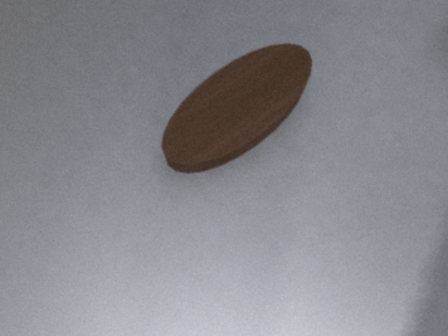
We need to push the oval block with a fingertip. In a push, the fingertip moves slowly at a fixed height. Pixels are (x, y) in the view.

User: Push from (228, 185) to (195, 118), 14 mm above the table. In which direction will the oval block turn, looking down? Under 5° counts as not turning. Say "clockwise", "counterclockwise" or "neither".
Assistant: clockwise
